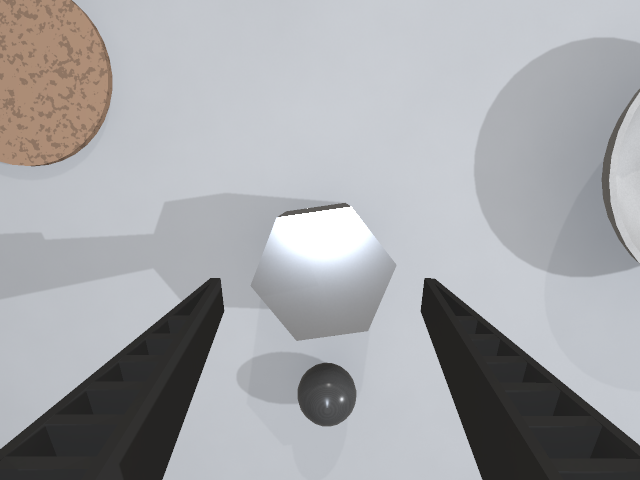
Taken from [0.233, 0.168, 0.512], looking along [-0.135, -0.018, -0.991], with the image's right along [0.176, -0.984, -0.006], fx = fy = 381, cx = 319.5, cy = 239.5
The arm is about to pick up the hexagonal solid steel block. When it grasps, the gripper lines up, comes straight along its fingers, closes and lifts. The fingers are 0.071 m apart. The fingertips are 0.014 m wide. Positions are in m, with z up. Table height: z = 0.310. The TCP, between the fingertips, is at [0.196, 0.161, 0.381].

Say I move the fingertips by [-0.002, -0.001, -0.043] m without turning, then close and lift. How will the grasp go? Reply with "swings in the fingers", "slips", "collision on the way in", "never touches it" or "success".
success
